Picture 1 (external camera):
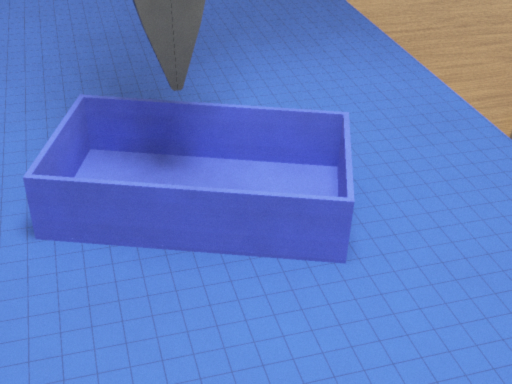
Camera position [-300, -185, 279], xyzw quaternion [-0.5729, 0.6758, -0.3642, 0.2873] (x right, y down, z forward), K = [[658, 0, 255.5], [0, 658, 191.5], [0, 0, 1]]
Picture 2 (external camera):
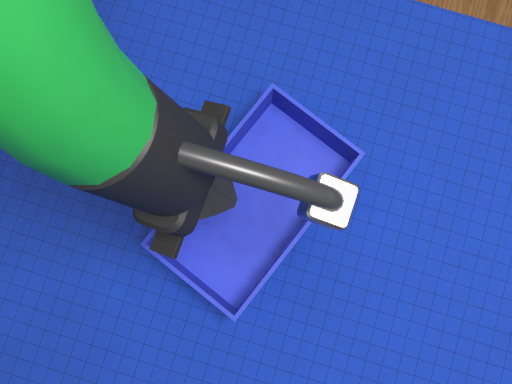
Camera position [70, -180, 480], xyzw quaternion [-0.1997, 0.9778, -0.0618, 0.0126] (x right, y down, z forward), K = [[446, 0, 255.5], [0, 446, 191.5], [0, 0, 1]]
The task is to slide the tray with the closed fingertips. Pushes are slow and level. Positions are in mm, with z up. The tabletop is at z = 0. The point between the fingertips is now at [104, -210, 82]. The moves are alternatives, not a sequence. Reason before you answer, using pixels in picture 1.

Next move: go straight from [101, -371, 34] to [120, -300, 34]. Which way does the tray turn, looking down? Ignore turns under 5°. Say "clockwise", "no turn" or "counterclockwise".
Center of mass: [201, 181]
Path: [395, 139] to [297, 133]
Looking along the push, its line passes 49 mm right of the center of mass.
Pushing on the right turns it counterclockwise.
Answer: counterclockwise

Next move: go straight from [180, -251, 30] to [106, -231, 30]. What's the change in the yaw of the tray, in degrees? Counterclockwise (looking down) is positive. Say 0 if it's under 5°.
Center of mass: [201, 181]
Path: [221, 105] to [208, 153]
Looking along the push, its line passes 2 mm left of the center of mass.
That leaves almost no lever to turn it.
Answer: 0

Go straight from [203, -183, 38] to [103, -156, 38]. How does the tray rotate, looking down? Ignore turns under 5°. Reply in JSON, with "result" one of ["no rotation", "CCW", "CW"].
Center of mass: [201, 181]
Path: [136, 88] to [101, 153]
Looking along the push, its line passes 69 mm right of the center of mass.
Pushing on the right turns it counterclockwise.
Answer: {"result": "CCW"}
